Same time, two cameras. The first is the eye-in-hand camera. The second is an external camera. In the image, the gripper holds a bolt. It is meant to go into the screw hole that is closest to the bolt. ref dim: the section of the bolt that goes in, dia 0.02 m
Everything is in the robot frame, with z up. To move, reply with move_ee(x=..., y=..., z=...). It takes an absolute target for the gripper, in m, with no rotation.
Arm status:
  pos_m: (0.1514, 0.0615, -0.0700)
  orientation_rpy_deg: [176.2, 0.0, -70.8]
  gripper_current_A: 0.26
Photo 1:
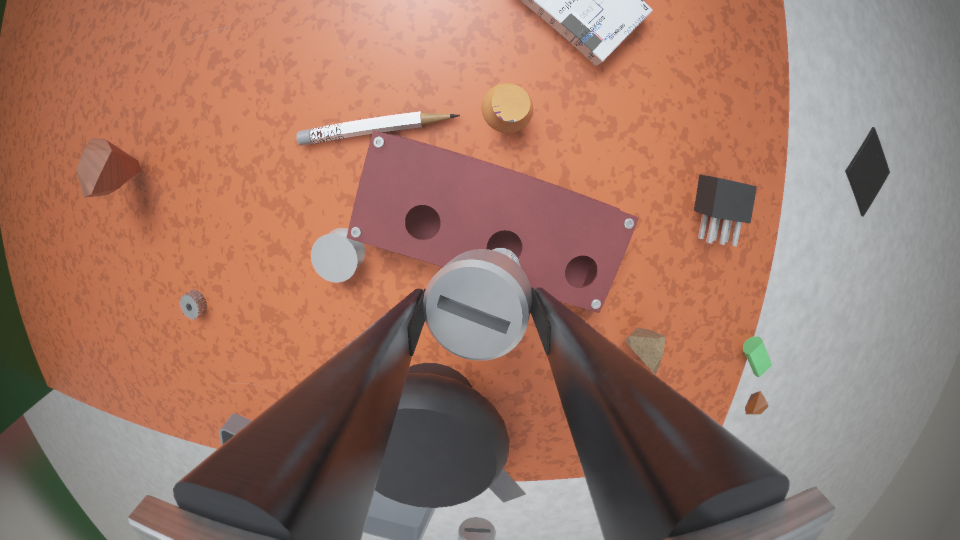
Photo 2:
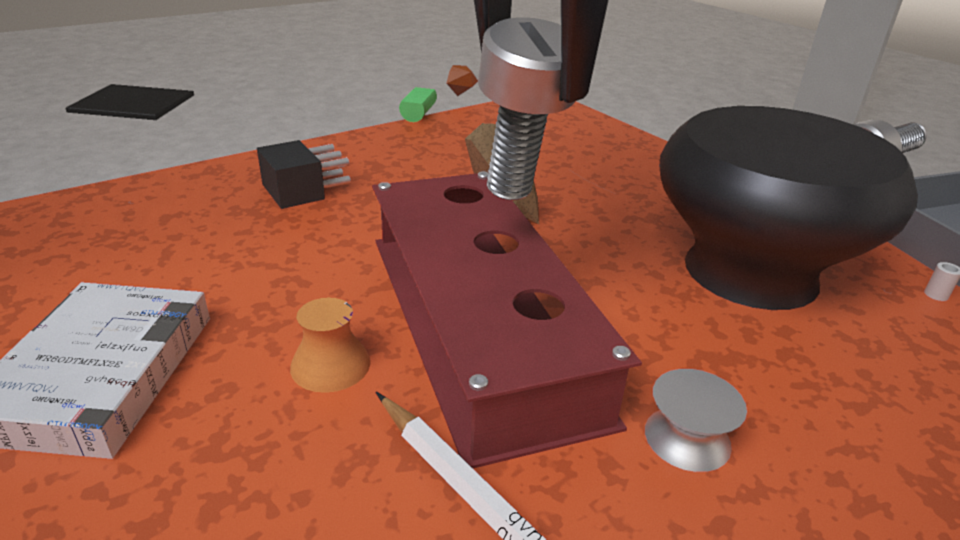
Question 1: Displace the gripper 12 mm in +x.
move_ee(x=0.1634, y=0.0615, z=-0.0700)

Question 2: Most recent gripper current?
0.26 A
